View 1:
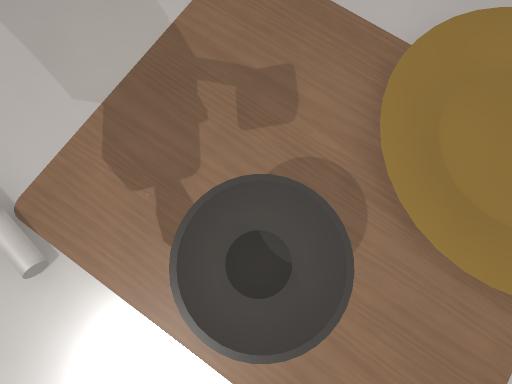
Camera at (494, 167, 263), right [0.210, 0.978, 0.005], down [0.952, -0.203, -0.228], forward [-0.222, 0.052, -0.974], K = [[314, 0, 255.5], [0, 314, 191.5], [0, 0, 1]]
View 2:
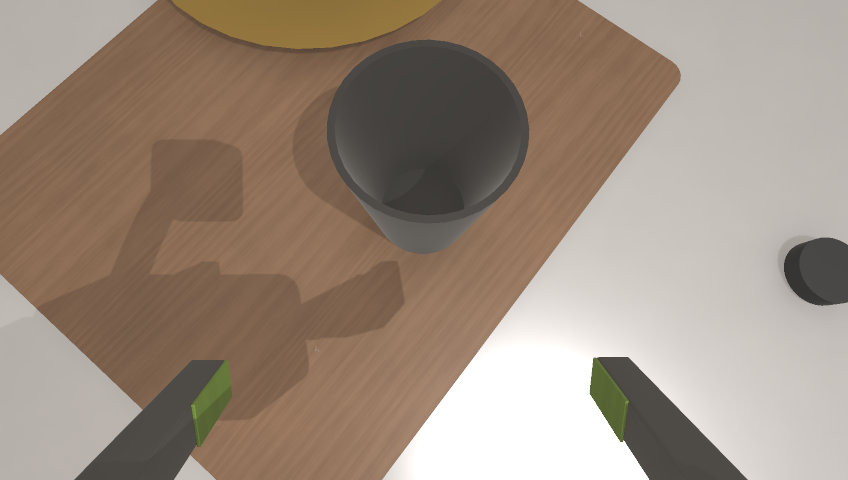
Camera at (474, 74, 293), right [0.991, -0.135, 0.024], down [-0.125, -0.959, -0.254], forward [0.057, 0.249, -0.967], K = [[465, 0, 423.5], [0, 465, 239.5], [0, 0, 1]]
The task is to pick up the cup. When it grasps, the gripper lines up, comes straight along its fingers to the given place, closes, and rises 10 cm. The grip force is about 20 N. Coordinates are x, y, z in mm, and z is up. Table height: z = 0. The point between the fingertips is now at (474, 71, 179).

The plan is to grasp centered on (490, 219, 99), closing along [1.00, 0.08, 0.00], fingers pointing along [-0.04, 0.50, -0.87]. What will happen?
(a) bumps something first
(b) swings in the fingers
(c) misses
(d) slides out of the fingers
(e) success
d
